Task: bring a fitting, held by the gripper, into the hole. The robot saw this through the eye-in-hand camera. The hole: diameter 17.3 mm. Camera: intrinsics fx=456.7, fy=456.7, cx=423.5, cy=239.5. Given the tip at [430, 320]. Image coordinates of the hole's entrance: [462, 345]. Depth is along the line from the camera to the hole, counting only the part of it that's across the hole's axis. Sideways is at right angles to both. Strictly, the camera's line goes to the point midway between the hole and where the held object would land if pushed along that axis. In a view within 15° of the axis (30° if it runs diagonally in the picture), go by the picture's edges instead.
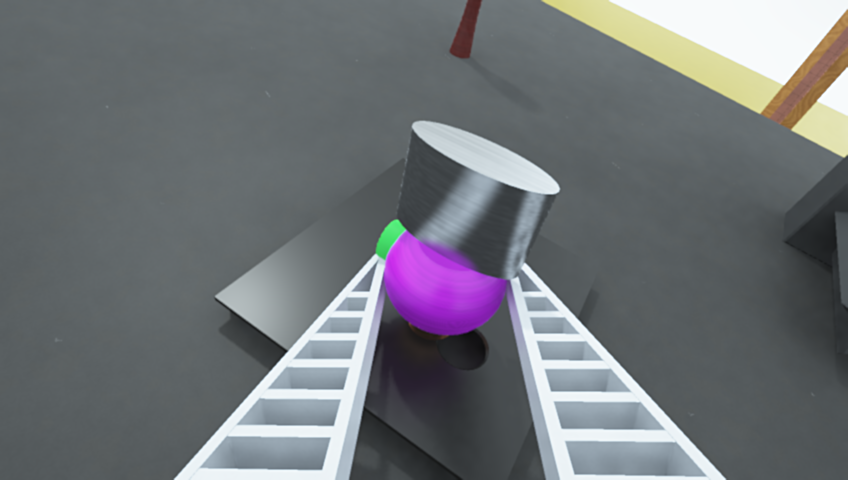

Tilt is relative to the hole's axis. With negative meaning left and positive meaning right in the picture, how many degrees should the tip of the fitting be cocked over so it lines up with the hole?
-3.0°

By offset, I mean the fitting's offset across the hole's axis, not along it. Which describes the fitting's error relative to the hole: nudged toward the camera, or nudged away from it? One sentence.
It's nudged away from the camera.

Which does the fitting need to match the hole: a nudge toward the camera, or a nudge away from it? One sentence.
It needs a nudge toward the camera.

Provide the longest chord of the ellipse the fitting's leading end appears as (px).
46 px

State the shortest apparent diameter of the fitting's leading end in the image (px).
36 px

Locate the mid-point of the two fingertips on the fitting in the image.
[445, 264]

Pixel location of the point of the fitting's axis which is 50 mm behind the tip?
[465, 212]

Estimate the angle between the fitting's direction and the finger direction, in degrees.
73.9 degrees

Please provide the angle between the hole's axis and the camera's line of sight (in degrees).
36.4 degrees

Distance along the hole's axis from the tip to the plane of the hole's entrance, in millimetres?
2 mm

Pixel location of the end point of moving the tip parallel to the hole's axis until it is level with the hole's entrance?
[429, 324]
